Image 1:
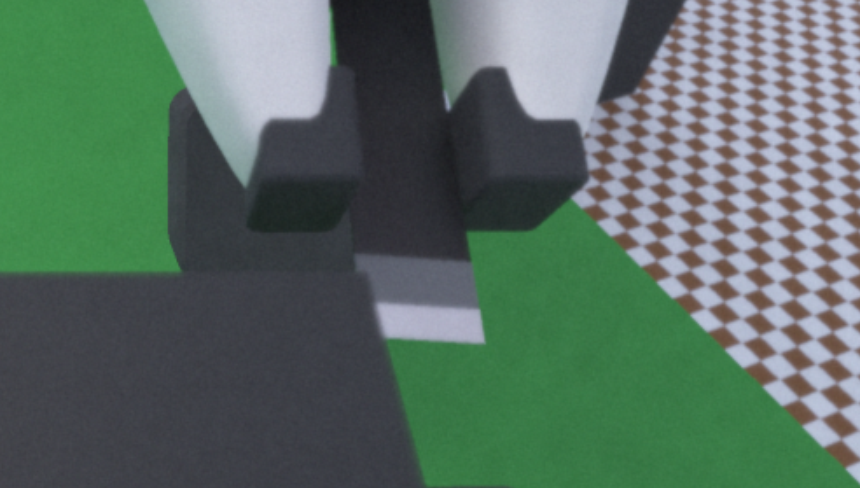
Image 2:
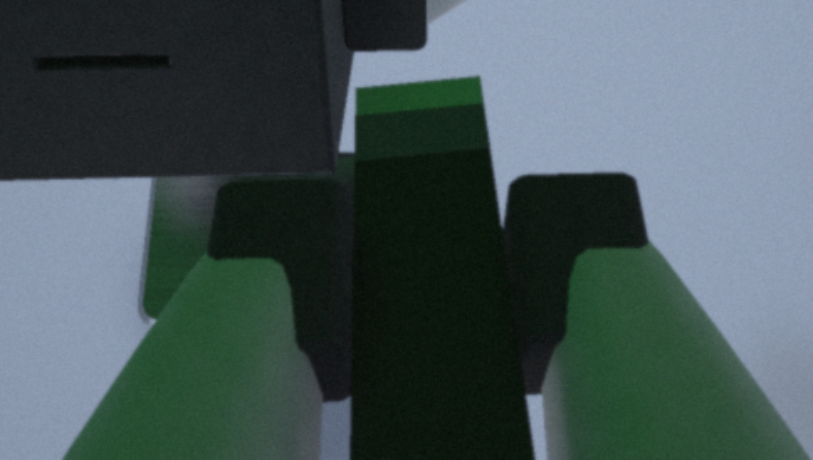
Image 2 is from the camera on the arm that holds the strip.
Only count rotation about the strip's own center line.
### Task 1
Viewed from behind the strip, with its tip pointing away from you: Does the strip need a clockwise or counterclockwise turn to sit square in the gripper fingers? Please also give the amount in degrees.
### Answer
clockwise, 4°
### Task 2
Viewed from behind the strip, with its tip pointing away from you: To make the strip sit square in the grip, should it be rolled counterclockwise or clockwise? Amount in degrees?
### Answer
clockwise, 4°
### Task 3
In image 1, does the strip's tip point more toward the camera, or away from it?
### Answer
toward
